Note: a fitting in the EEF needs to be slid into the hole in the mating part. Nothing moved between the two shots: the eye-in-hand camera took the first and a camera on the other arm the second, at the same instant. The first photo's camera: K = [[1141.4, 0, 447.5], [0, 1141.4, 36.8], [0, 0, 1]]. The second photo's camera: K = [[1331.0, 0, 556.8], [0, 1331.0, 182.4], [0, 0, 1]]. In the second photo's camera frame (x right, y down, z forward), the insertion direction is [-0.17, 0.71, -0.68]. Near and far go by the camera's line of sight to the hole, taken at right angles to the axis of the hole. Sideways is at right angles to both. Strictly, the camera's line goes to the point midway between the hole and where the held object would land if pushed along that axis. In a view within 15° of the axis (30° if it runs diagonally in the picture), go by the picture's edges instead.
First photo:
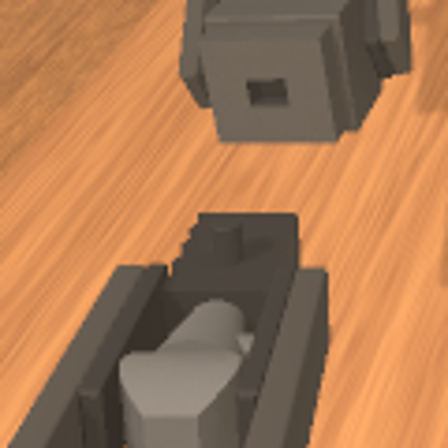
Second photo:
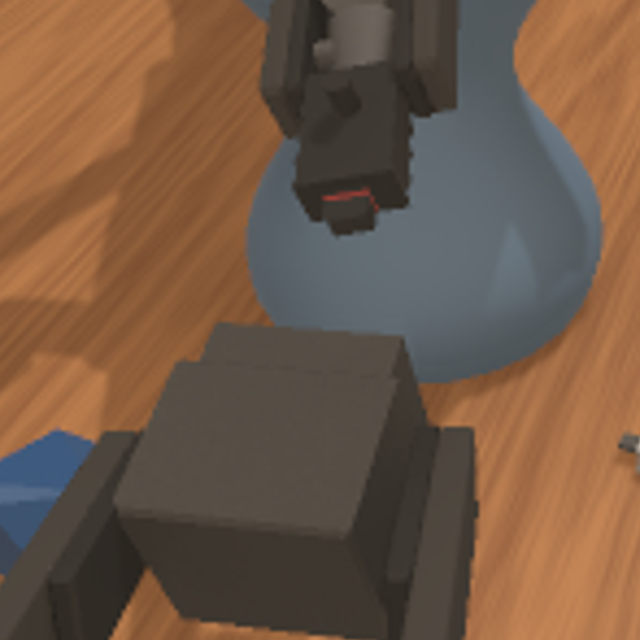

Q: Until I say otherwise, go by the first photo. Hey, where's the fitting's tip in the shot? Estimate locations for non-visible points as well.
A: (255,223)
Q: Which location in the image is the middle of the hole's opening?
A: (267,92)
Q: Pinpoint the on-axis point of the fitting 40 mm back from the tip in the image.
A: (189,390)
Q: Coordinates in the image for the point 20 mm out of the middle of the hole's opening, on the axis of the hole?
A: (220,152)
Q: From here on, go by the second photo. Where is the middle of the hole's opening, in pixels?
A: (328,382)
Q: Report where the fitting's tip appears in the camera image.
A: (349,226)
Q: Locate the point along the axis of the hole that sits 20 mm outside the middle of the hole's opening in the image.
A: (376,247)
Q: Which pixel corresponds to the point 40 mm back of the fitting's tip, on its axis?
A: (366,12)
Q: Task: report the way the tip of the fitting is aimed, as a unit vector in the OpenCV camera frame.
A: [0.03, 0.77, -0.64]
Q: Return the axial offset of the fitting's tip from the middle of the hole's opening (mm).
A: 28.9 mm
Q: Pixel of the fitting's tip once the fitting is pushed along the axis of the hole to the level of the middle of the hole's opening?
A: (278,411)
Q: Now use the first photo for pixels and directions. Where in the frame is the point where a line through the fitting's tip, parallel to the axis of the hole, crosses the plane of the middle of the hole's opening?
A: (317,127)
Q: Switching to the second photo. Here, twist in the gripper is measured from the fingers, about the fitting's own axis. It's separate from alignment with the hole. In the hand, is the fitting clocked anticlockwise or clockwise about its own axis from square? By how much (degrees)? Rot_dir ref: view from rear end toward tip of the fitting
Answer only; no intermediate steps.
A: 0 degrees
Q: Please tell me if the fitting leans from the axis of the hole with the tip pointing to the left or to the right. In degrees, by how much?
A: Right, 13 degrees
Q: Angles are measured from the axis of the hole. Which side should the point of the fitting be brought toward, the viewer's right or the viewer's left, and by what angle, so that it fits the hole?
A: The viewer's left, 13°
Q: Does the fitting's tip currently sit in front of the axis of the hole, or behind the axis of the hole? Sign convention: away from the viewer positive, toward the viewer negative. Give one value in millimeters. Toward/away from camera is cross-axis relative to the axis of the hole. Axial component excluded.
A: +9.1
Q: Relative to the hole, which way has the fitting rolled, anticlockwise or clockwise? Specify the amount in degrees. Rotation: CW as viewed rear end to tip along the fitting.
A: Clockwise, 6 degrees
